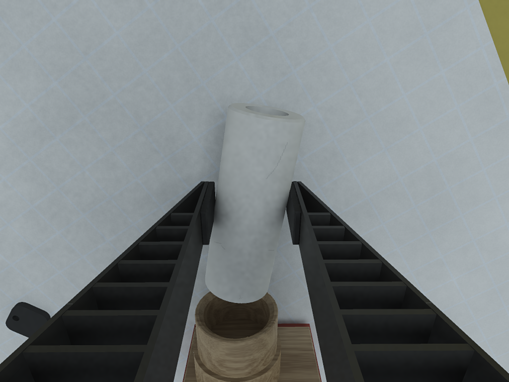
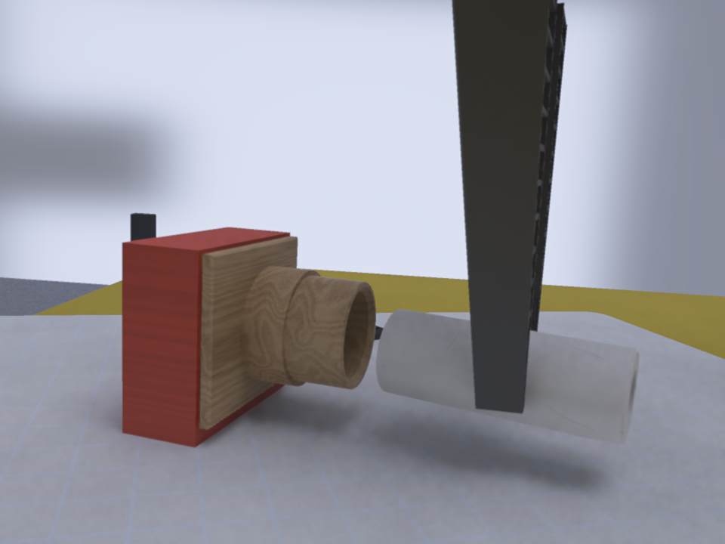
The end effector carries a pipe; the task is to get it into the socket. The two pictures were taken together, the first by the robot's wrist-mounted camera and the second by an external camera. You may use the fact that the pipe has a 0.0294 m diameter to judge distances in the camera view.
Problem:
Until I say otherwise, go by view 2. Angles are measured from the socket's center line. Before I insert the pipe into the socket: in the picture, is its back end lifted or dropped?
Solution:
Dropped
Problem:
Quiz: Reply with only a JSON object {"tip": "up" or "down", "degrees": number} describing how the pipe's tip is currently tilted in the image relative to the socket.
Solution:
{"tip": "up", "degrees": 3}
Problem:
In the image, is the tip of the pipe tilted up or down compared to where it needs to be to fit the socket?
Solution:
up
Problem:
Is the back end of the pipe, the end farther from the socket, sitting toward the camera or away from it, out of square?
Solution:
Toward the camera
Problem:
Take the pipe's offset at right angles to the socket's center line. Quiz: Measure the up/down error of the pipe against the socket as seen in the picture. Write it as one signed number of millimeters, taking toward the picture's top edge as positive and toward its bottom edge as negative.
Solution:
-4 mm
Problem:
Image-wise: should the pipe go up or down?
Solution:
Up
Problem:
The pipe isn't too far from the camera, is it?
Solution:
Yes, it is.
